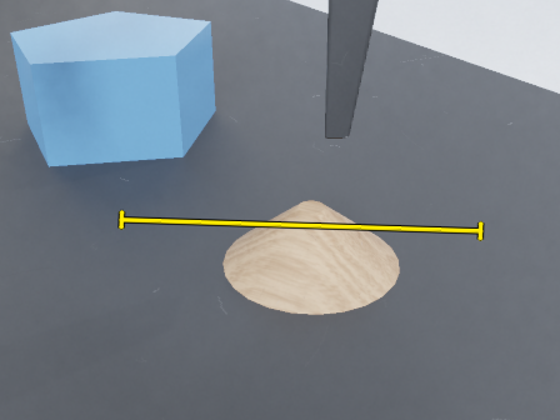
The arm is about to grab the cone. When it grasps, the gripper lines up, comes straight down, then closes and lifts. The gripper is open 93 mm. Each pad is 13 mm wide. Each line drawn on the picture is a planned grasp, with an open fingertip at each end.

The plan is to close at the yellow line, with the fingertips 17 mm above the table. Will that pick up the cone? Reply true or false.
false
